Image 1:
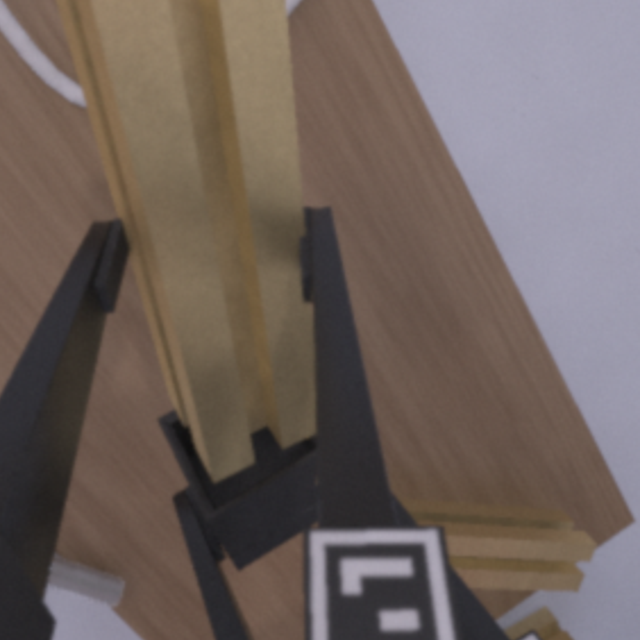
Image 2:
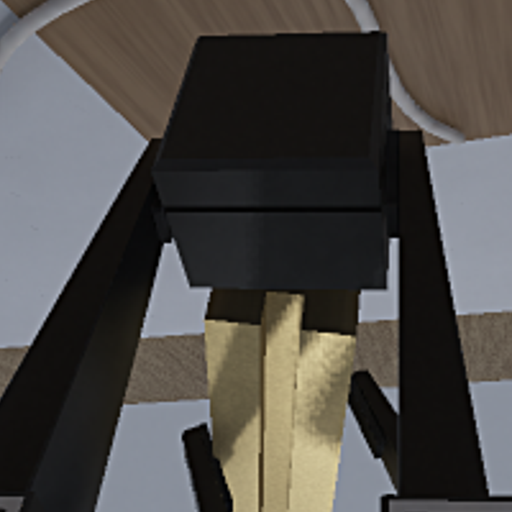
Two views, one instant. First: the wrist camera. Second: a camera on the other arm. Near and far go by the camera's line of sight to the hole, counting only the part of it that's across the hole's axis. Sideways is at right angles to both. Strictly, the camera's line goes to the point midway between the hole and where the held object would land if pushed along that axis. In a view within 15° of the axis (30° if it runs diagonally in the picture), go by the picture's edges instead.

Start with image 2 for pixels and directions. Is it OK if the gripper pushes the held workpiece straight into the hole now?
Not yet. Tilt the held workpiece's back end 9° right, pivoting on its leading end. Shift the held workpiece 3.8 mm right and 3.2 mm to the far side. Then guide it straight in.
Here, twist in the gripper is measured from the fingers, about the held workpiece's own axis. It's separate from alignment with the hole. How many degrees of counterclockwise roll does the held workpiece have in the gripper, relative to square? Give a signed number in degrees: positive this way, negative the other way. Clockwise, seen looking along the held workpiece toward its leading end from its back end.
28
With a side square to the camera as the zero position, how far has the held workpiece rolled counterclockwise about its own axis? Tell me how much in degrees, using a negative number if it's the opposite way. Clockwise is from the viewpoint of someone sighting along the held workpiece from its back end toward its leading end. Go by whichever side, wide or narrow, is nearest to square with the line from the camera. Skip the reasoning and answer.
5
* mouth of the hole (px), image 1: (239, 432)
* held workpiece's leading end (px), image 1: (243, 413)
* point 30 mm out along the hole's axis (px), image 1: (207, 367)
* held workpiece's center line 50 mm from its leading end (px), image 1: (216, 272)
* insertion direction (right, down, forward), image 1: [0.25, 0.70, 0.67]
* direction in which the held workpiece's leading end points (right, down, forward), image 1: [0.11, 0.76, 0.64]
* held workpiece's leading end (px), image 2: (289, 268)
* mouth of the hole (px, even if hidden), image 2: (298, 215)
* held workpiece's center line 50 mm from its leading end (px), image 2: (284, 396)
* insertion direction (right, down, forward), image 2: [-0.09, -0.73, -0.68]
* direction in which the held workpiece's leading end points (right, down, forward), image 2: [0.06, -0.73, -0.68]
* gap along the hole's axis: 11.8 mm
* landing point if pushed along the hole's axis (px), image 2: (282, 230)
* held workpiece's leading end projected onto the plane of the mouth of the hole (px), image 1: (254, 437)
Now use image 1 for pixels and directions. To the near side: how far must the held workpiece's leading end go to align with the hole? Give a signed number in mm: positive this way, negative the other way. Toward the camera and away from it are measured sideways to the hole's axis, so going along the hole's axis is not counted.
-3.9
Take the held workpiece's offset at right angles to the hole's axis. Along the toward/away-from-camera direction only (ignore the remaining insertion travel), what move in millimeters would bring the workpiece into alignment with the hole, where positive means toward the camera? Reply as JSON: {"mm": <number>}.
{"mm": -3.9}
